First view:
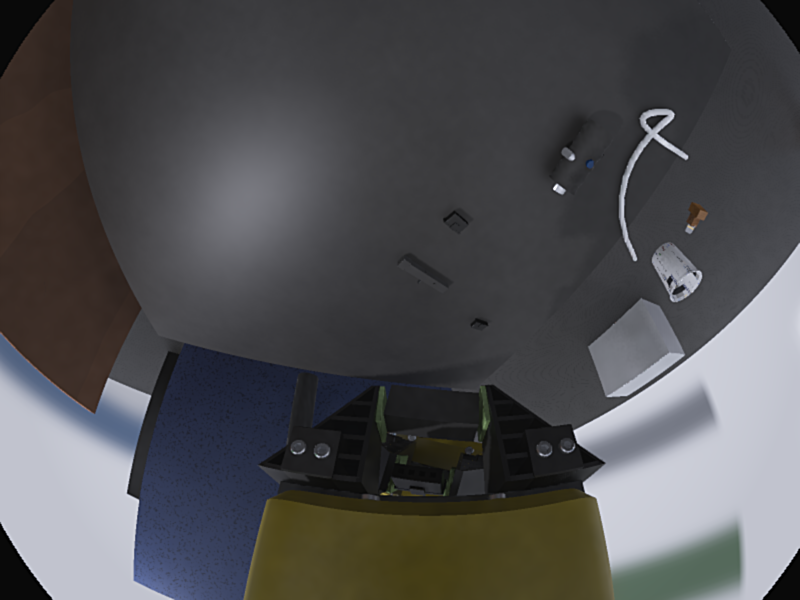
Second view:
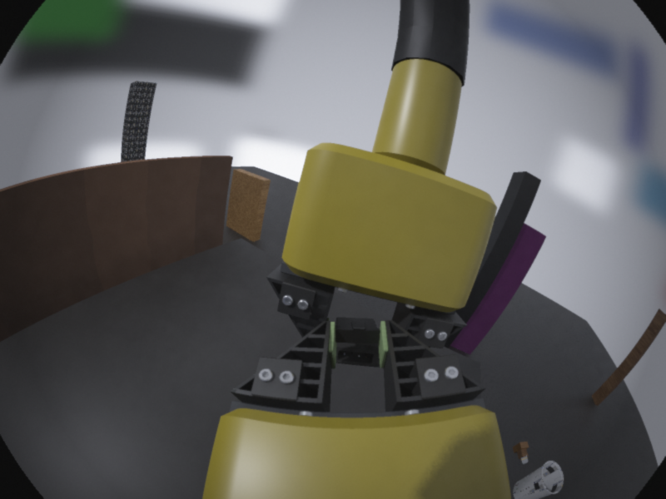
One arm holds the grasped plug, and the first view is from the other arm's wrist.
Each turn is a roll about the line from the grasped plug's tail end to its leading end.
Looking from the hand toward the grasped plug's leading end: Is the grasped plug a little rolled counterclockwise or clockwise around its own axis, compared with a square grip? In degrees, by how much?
Clockwise, 6°

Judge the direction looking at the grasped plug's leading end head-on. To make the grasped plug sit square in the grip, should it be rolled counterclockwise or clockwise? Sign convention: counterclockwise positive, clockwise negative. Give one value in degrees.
-6

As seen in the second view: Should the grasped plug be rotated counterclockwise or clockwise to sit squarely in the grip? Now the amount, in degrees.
Counterclockwise, 6°
